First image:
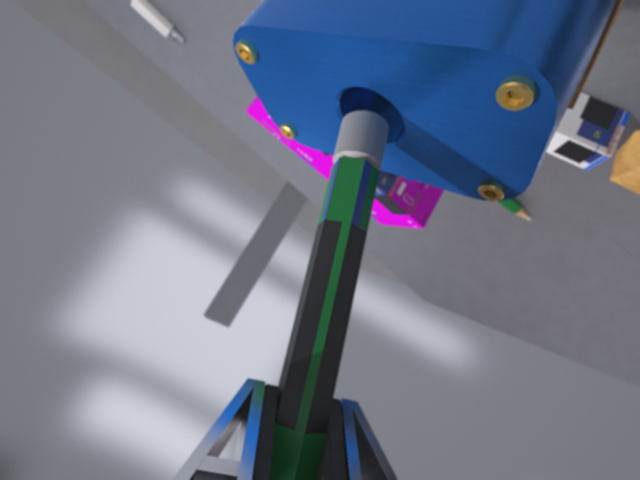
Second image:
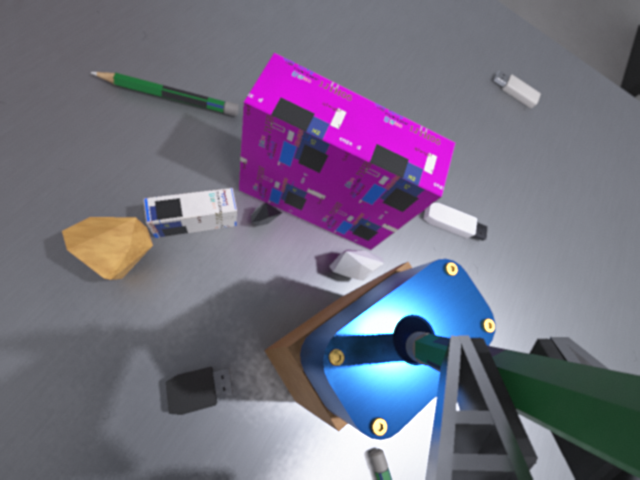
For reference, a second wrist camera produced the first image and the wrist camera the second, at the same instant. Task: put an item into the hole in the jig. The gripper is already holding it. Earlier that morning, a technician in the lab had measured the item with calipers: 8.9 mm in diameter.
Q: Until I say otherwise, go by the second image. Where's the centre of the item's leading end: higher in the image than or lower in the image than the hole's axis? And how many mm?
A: Lower, 2.1 mm
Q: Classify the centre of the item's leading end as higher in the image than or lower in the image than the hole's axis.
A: Lower
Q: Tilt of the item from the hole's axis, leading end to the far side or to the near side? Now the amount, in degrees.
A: Far side, 18°
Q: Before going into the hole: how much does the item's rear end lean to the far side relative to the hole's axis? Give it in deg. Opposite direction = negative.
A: -18
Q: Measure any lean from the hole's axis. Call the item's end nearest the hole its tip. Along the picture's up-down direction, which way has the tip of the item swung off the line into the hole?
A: Upward
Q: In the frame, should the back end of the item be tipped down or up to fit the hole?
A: up
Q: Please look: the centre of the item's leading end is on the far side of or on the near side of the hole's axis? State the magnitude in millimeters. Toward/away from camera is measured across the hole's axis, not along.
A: Far side, 0.4 mm
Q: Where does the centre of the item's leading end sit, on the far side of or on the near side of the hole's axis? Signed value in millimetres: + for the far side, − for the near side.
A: 0.4
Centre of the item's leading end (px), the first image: [366, 121]
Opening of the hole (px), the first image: [369, 119]
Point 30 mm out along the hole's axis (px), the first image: [285, 244]
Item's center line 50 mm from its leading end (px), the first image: [302, 401]
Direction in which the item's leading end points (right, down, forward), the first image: [0.23, -0.94, 0.25]
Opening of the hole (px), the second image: [414, 339]
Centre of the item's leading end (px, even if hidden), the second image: [419, 346]
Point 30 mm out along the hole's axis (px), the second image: [484, 342]
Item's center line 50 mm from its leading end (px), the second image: [499, 375]
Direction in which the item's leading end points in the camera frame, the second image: [0.04, 0.22, 0.98]
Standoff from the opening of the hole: 2.2 mm
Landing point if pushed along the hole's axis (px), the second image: [415, 346]
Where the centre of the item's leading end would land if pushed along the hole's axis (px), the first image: [371, 113]
